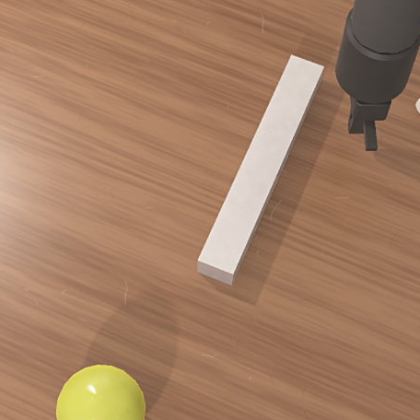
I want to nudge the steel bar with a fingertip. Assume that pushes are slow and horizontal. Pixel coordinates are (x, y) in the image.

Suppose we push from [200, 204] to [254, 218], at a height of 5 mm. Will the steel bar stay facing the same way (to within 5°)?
No.
